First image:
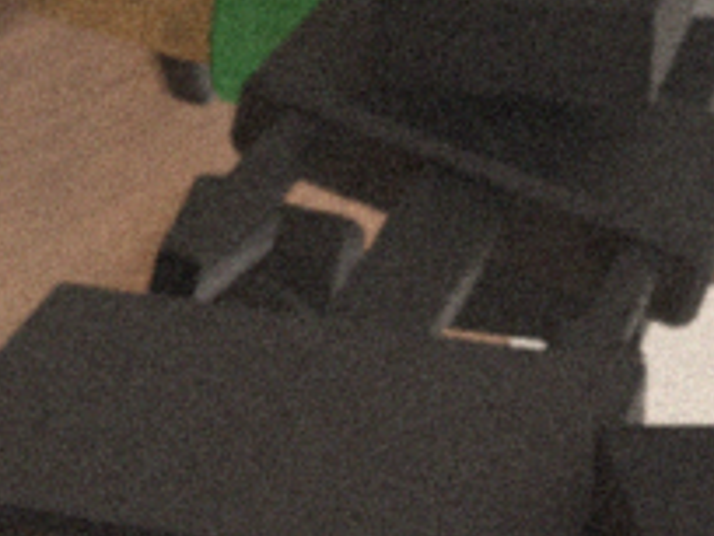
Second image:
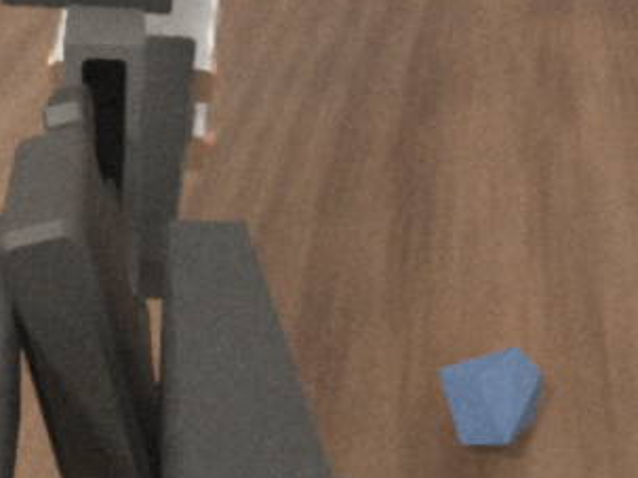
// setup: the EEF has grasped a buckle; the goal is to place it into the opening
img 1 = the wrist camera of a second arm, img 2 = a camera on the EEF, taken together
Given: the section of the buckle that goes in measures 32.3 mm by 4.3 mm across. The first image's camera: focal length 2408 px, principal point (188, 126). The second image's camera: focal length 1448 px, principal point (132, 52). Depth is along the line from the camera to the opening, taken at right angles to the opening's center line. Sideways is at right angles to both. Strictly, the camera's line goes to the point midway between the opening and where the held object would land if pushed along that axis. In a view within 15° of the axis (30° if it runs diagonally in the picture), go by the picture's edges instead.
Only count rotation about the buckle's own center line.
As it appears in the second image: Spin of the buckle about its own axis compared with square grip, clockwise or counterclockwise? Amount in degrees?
16° counterclockwise
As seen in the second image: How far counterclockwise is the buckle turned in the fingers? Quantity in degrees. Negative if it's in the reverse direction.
16
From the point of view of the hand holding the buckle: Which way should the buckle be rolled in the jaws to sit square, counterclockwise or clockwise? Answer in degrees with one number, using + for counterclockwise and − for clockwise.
-16
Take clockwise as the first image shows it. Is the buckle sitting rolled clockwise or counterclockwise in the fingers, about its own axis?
clockwise
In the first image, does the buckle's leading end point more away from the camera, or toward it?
toward
